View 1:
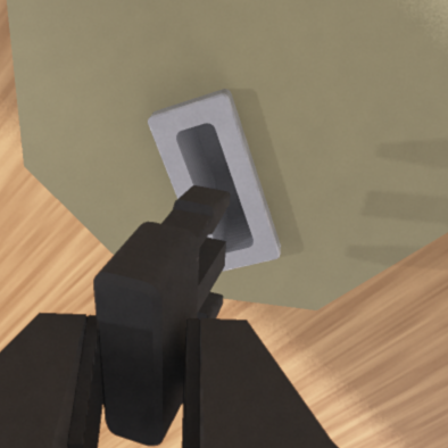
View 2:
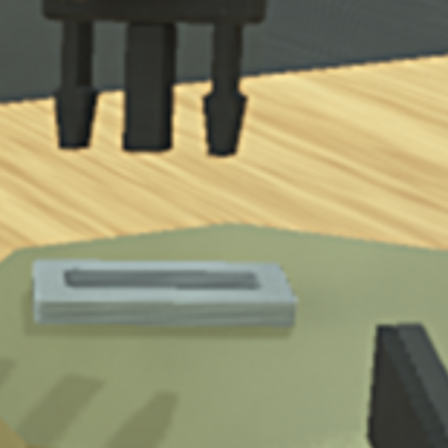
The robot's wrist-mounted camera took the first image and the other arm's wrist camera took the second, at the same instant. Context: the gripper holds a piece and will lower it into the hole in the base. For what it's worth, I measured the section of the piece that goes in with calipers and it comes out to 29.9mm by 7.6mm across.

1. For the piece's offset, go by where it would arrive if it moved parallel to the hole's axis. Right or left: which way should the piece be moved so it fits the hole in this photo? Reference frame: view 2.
right
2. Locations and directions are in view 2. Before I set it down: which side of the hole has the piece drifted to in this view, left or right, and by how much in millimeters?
Left, 3.4 millimeters
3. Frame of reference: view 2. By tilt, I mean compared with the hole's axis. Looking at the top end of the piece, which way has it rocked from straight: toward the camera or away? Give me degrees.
Away from the camera, 11.9°
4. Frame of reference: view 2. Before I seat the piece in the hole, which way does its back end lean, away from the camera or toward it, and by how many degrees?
Away from the camera, by 11.9 degrees.
